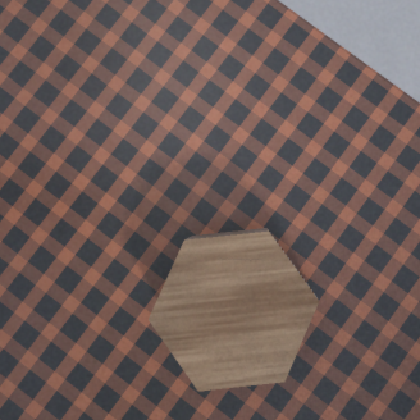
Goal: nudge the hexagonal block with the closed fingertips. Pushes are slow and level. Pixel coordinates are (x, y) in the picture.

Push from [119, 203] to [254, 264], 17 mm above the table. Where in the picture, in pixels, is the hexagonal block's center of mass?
[235, 303]

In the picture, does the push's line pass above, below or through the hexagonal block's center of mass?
Above it

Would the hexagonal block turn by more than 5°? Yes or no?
Yes
